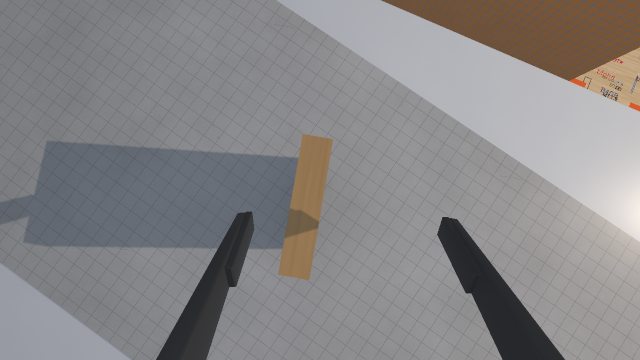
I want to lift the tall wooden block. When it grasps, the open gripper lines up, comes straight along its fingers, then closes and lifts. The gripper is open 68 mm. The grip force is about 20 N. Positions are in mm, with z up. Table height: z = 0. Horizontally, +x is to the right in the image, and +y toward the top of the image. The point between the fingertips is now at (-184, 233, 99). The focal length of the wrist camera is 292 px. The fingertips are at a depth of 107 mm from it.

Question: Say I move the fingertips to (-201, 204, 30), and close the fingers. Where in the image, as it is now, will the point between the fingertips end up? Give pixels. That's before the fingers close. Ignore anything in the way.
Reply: (307, 262)

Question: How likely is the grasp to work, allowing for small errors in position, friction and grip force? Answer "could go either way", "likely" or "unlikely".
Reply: could go either way
